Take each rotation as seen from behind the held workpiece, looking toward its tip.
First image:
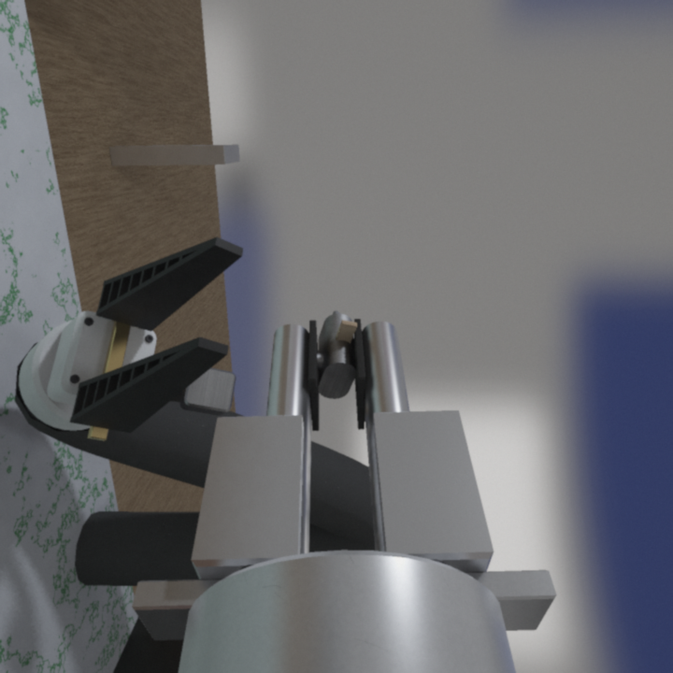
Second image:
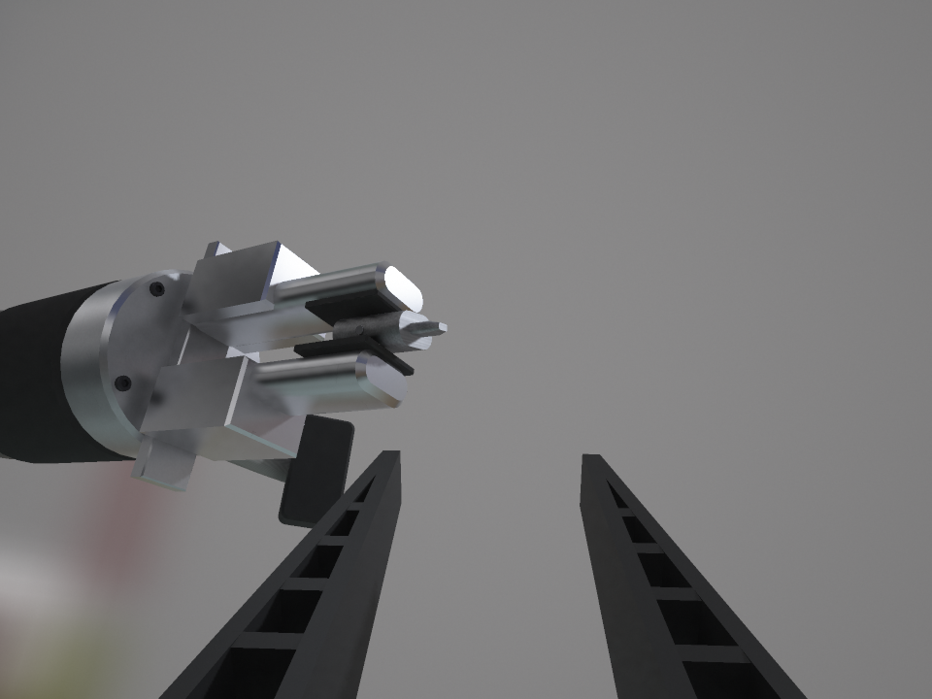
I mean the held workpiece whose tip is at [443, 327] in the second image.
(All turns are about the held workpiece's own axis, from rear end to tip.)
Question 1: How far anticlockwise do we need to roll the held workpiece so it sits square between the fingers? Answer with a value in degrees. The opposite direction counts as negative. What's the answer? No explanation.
17
